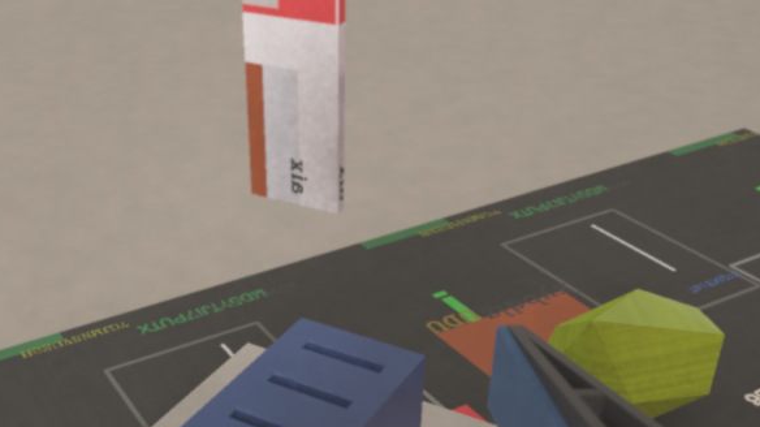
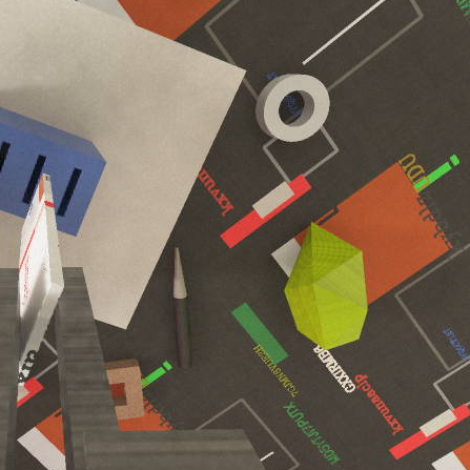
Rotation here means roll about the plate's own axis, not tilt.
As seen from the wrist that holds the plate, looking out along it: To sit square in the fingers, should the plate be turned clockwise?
no
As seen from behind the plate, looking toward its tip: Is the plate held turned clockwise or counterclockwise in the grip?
clockwise
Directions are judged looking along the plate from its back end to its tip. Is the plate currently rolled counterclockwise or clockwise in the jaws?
clockwise
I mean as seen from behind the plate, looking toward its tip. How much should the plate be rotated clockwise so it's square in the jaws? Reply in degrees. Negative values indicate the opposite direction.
-21
